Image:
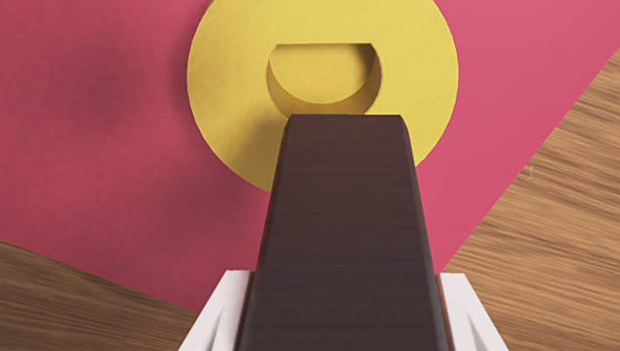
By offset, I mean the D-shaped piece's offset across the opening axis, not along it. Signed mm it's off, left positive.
-3.7 mm
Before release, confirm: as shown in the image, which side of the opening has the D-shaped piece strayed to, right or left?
Right
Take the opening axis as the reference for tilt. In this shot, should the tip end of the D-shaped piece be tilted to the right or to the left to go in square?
It should be tilted to the left.
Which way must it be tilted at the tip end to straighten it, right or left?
left
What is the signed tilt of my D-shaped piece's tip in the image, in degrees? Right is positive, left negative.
4°
